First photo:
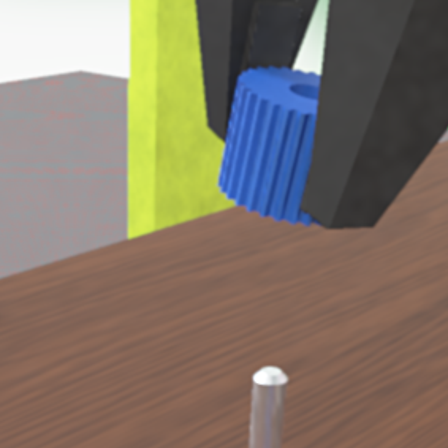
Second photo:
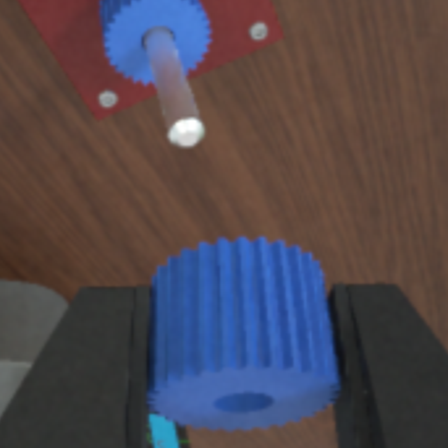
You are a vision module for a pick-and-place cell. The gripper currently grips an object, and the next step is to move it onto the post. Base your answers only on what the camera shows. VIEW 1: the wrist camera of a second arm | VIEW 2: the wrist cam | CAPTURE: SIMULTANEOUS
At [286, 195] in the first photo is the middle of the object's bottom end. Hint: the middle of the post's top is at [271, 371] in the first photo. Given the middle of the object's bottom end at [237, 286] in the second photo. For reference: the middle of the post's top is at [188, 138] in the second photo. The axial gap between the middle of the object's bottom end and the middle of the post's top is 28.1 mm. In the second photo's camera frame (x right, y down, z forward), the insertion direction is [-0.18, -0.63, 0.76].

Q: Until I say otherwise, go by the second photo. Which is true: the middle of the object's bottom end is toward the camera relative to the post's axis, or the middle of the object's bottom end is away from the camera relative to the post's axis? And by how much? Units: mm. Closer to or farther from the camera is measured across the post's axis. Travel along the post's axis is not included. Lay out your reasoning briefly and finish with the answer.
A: The second photo: leading end at [237, 286], post at [188, 138]
The first photo: leading end at [286, 195], post at [271, 371]
Let g be the gap along the axis, d the offset away from the second photo's camera, and s the offset to the right in the second photo
s ≈ 0.4 mm
In the second photo it looks 19.3 mm out along the axis: 0.66 g + 0.75 d = 19.3
In the first photo it looks 26.3 mm out along the axis: 0.92 g + 0.28 d + 0.27 s = 26.3
Solving: g = 28.2 mm, d = 0.9 mm
Final answer: 0.9 mm away

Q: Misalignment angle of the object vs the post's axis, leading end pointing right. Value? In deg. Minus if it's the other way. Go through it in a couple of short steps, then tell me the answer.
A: Leading end at [237, 286]
10 mm back along its center line: [241, 360]
If it were straight, that would be at [258, 355]
The difference has a component of 17.4 px left
At about 8.84 px/mm, that's 17.4 / 8.84 = 2.0 mm
Its tail end leans asin(2.0 / 10) = 12° that way, so its leading end points right
Final answer: 12
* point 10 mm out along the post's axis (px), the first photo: [275, 312]
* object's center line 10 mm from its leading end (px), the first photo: [303, 129]
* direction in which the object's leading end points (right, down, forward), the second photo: [0.01, -0.69, 0.72]
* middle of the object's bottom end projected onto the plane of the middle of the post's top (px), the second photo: [192, 142]
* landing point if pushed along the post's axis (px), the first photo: [273, 368]

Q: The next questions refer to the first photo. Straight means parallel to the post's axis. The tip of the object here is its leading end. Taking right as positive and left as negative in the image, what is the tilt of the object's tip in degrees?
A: -9°

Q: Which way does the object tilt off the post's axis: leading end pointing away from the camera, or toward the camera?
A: away

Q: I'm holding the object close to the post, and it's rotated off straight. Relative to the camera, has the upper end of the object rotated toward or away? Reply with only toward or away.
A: toward

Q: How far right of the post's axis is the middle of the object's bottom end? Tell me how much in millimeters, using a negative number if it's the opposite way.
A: 0.4
